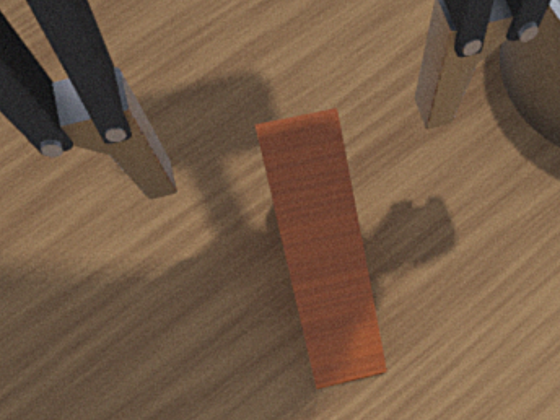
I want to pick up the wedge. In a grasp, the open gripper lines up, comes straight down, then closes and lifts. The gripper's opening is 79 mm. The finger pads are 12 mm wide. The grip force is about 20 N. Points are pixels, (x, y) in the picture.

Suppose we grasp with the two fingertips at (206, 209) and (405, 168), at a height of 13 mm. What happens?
It's held firmly, and lifts cleanly.
